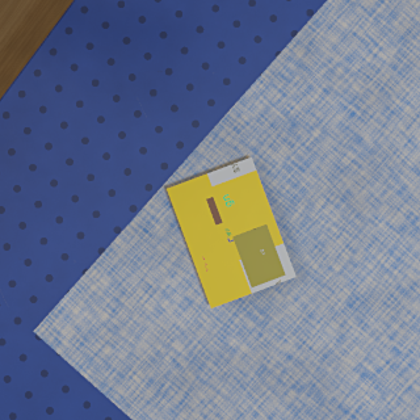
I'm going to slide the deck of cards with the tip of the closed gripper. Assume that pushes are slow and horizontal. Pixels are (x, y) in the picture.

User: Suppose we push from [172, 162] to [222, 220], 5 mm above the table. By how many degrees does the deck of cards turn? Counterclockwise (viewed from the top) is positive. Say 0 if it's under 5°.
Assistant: 0
